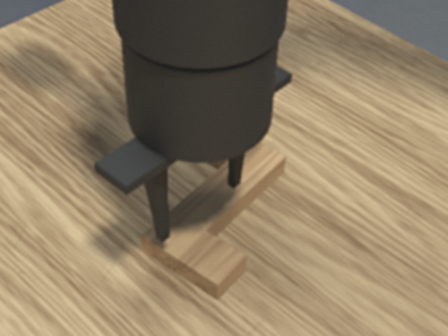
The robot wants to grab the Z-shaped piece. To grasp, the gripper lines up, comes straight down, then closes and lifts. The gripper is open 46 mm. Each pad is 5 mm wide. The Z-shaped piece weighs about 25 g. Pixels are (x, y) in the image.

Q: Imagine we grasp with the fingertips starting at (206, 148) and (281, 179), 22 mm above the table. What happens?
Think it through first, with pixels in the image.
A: Way in: clear.
Between the pads: nothing. They close 10 mm short of it.
Answer: The fingers miss it, and close on air.
